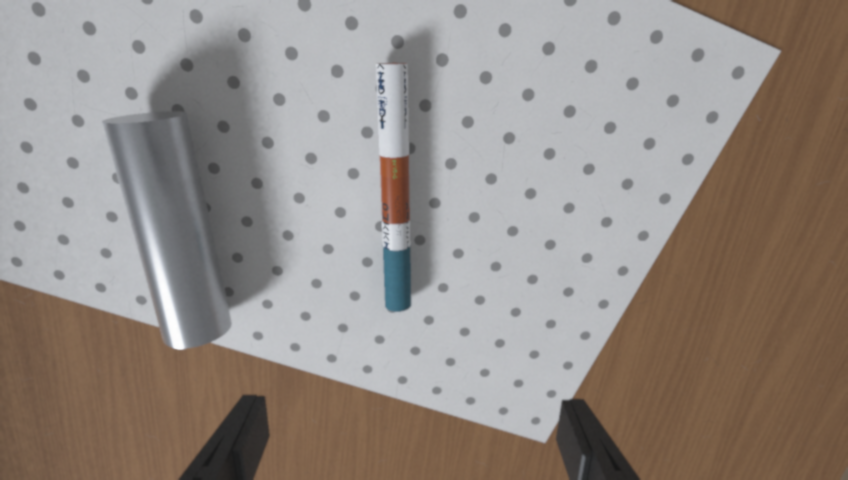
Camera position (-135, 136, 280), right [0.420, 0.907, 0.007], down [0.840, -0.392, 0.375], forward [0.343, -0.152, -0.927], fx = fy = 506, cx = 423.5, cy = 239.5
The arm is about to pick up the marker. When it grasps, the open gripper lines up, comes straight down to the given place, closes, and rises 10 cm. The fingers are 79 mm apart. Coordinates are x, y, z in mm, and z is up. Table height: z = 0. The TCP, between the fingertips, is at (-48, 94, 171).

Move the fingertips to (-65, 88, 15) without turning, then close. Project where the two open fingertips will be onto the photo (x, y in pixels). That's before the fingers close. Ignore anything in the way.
(321, 197) and (466, 200)

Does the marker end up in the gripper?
No.
